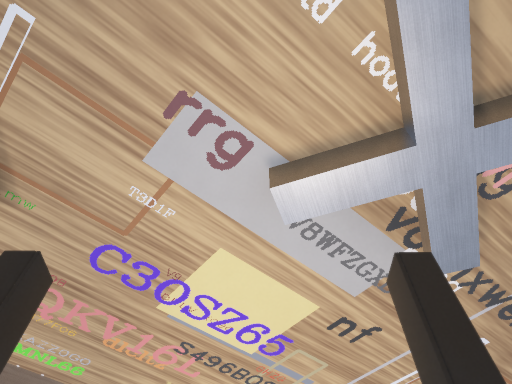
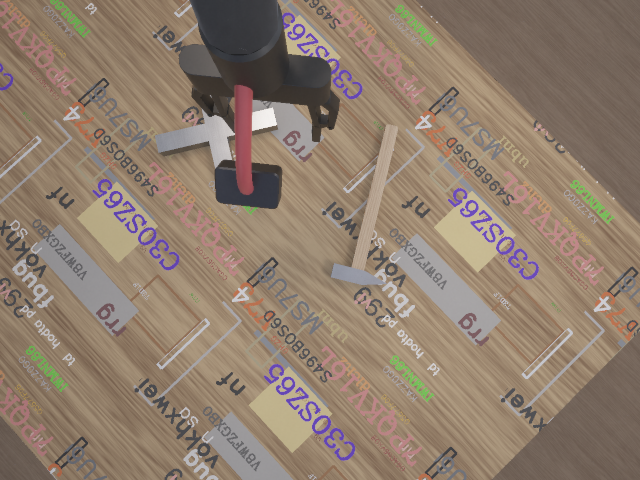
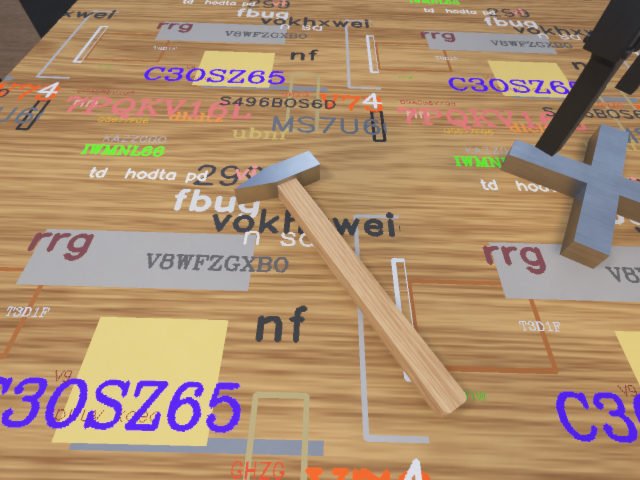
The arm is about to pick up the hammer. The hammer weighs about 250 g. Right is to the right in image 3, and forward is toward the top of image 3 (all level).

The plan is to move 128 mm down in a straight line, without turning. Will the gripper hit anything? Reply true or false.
true
